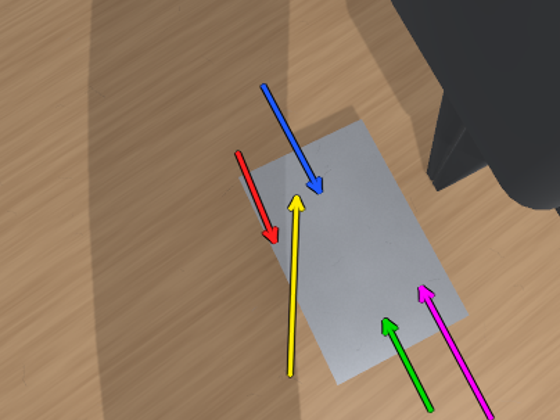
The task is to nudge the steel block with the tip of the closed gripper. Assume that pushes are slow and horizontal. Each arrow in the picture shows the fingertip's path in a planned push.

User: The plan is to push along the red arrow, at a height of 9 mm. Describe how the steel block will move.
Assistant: It slides, and turns counterclockwise by about 20° (seen from above).
